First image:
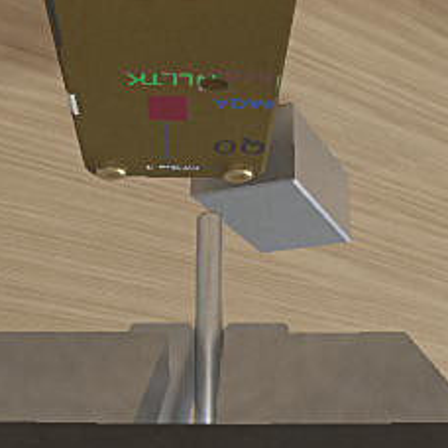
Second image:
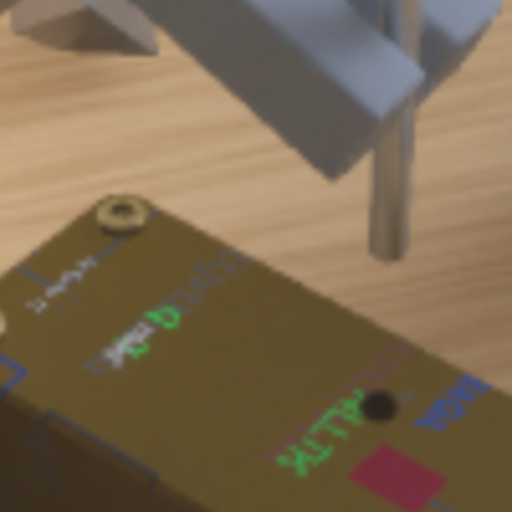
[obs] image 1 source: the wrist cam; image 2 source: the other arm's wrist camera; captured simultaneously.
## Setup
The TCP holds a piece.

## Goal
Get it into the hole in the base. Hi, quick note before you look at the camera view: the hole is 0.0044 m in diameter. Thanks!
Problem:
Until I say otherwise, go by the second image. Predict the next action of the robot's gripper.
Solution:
It's lined up and straight, so slide it straight in.
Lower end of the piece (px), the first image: (210, 215)
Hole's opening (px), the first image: (212, 85)
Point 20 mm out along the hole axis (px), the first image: (210, 200)
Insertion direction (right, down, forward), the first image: [0.00, -0.96, 0.28]
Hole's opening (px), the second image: (379, 405)
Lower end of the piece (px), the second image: (387, 252)
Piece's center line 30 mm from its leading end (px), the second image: (400, 17)
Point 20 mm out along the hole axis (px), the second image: (386, 269)
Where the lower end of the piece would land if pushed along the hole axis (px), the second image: (379, 406)
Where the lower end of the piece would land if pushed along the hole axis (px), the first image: (212, 85)
